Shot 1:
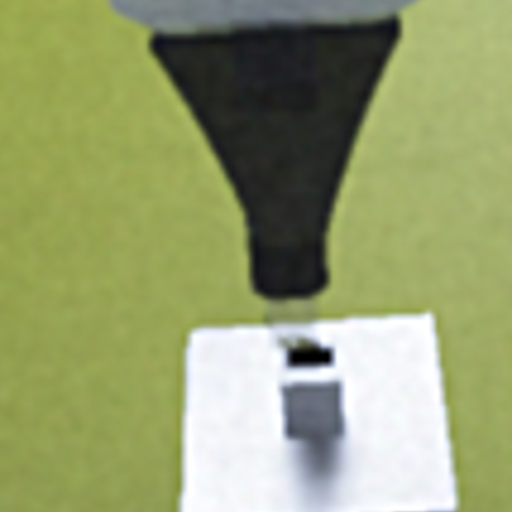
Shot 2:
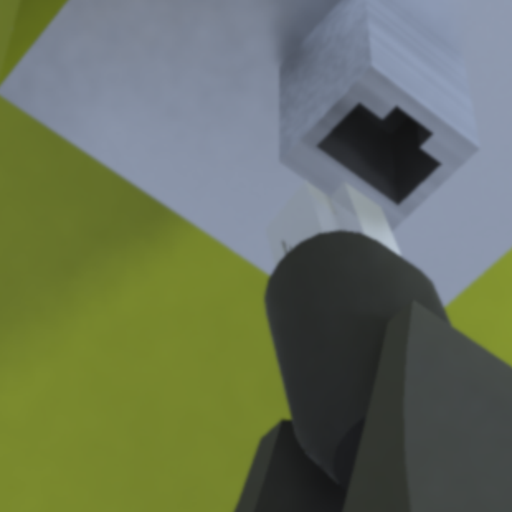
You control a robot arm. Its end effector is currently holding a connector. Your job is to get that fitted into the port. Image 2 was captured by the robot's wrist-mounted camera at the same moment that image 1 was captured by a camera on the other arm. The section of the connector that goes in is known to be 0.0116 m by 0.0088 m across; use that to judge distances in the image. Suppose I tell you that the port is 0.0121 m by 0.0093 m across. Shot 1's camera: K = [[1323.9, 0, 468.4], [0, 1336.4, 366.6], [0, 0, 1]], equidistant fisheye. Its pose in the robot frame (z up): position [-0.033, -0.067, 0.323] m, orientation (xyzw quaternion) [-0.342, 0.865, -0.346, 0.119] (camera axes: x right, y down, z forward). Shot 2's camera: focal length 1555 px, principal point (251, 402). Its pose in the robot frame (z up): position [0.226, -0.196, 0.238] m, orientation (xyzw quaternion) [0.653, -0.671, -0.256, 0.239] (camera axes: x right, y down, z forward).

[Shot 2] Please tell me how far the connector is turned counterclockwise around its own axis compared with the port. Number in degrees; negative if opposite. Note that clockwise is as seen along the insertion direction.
0
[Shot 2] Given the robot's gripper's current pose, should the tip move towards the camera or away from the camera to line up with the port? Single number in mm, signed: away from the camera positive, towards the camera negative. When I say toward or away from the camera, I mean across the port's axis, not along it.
-1.5
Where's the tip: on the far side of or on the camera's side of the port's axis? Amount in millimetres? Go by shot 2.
far side, 1.5 mm
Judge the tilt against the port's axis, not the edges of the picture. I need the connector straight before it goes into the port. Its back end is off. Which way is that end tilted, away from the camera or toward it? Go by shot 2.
Toward the camera.
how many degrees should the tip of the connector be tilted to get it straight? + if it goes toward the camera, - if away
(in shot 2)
+7°
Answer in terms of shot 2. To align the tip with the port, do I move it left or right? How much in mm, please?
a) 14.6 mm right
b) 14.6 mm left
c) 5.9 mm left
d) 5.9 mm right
d
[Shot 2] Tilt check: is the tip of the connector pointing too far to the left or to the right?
left
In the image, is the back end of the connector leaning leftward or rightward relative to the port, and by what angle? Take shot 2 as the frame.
Rightward, 8°
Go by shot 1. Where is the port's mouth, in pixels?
(309, 358)
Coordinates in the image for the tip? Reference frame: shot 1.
(293, 340)
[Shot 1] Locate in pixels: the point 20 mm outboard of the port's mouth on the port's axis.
(304, 297)
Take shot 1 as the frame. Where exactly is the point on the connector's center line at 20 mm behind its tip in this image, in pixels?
(288, 265)
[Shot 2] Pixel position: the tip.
(328, 232)
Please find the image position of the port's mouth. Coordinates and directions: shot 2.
(379, 155)
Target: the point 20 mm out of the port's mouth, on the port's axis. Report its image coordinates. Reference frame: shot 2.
(389, 264)
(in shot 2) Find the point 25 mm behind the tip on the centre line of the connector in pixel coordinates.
(370, 357)
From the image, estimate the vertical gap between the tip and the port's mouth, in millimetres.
11.7 mm
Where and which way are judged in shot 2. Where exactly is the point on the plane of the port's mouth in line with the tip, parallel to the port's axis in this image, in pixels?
(325, 171)
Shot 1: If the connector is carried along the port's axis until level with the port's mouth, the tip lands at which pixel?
(297, 375)
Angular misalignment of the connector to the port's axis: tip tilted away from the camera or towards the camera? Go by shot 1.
towards
